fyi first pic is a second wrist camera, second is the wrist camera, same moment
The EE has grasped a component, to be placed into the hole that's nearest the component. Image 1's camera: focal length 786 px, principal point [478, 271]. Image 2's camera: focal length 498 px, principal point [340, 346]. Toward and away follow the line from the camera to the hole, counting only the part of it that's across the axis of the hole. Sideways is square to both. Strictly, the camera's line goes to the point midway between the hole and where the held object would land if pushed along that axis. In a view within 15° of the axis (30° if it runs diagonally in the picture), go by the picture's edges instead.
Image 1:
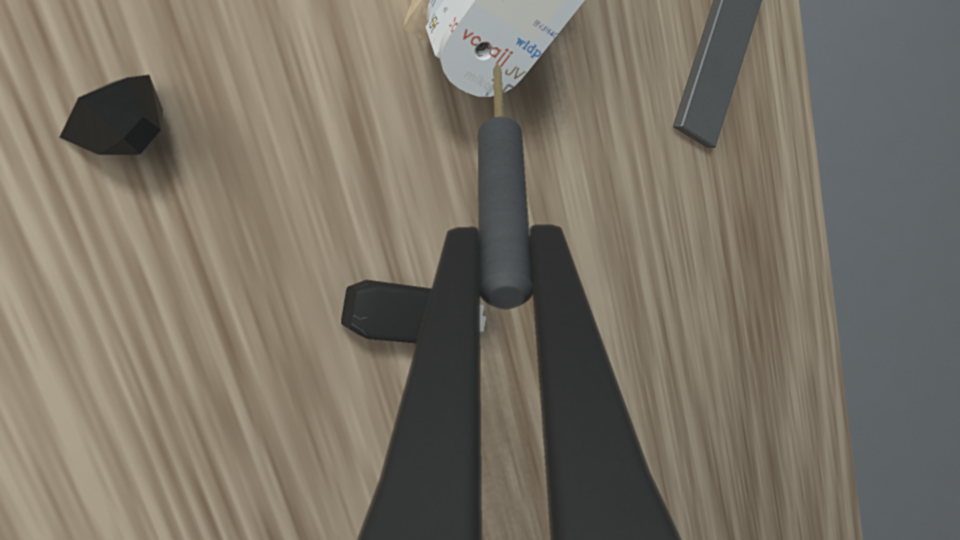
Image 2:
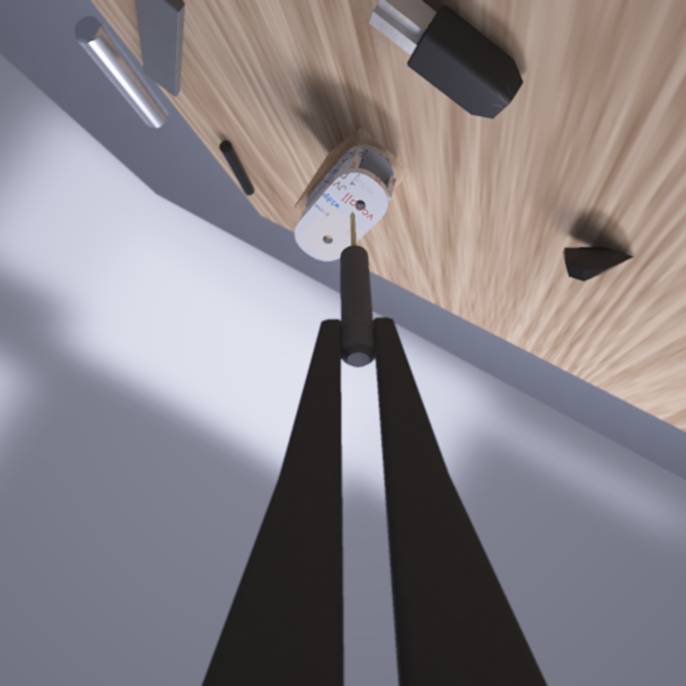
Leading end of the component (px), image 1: [497, 63]
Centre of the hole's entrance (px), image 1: [483, 50]
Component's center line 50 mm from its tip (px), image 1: [501, 180]
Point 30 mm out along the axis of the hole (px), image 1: [508, 110]
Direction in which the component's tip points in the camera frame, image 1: [-0.01, -0.72, 0.69]
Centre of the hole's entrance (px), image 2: [360, 205]
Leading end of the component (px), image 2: [352, 211]
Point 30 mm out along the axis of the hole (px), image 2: [347, 245]
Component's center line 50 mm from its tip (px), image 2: [355, 285]
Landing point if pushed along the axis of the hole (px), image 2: [355, 203]
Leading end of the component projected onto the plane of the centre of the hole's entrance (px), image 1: [492, 51]

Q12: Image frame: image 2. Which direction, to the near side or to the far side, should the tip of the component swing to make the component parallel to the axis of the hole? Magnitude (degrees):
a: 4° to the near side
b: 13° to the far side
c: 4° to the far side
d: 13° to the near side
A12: a

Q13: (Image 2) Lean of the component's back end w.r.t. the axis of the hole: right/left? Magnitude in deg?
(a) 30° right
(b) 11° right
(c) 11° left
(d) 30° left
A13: b

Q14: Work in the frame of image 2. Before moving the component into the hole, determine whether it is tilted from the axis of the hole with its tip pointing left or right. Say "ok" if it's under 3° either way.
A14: Left
